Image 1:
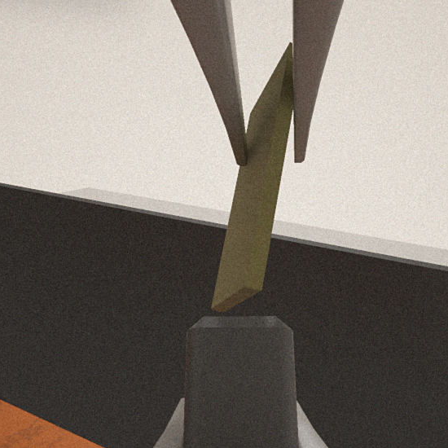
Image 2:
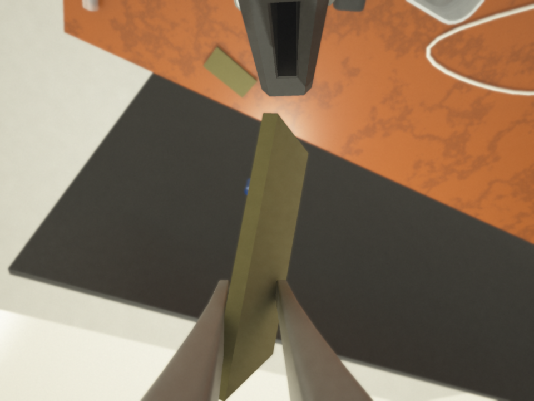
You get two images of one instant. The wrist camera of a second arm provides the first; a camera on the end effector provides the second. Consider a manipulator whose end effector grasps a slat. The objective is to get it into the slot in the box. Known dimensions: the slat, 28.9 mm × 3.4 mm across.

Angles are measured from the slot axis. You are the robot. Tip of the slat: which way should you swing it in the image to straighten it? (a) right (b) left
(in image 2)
b

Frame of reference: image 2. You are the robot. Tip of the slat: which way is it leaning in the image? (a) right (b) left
a

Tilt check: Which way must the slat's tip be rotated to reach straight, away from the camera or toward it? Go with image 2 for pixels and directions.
The tip must be rotated 6.3° toward the camera.

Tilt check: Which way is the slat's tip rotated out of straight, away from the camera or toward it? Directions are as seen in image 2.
The tip is rotated 6.3° away from the camera.

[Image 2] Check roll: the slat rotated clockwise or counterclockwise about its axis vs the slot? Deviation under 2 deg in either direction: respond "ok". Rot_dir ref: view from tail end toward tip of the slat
Counterclockwise

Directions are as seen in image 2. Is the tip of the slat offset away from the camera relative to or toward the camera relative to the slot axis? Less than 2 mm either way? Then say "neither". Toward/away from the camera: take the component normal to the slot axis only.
Away

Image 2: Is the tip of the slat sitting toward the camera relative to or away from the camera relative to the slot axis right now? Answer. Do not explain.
Away

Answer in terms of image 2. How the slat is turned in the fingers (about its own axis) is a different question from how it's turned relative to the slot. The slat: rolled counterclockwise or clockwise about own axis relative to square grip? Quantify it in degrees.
Counterclockwise, 23.7 deg
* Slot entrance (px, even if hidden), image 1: [236, 348]
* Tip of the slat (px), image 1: [233, 301]
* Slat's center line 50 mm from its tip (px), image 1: [269, 109]
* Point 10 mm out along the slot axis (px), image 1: [235, 296]
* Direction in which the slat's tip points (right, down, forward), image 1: [-0.18, 0.95, -0.24]
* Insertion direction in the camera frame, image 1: [0.01, 0.94, -0.35]
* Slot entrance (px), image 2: [286, 49]
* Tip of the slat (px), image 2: [289, 135]
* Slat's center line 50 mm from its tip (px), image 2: [252, 338]
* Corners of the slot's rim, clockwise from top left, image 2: [270, 4], [300, 2], [296, 77], [277, 78]
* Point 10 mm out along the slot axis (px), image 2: [286, 99]
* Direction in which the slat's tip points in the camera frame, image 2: [0.18, -0.98, 0.08]
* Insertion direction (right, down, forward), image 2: [-0.01, -1.00, -0.01]
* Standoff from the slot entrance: 14.4 mm
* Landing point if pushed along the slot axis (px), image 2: [288, 78]
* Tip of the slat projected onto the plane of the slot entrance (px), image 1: [233, 365]

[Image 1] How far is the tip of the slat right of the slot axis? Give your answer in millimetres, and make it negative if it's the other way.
-0.6
